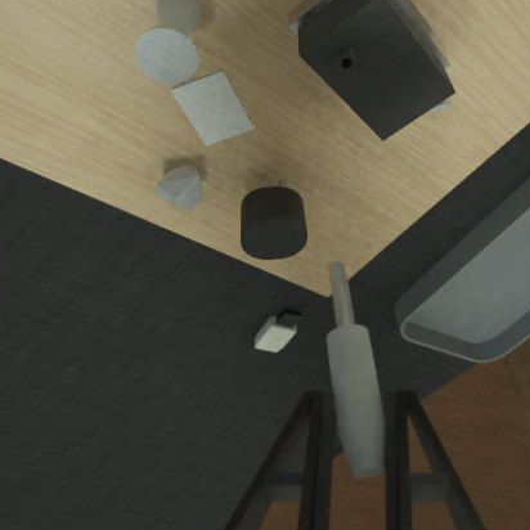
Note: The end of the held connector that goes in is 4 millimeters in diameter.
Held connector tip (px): (336, 264)
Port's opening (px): (346, 63)
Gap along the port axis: 86.4 mm
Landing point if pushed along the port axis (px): (318, 77)
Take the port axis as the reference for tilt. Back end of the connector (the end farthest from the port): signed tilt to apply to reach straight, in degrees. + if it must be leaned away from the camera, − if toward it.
-5°
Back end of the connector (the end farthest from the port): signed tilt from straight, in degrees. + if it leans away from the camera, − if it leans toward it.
5°
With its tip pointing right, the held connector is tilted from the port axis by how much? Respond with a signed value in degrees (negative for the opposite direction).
-3
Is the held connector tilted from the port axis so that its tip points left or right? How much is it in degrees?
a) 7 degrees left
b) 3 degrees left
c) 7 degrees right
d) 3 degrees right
b
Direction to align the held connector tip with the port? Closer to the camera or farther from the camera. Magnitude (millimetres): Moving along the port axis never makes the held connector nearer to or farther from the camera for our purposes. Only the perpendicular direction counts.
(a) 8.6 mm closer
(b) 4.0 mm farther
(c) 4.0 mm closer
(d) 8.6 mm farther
c
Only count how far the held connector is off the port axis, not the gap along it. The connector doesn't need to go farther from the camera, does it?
No, it doesn't.
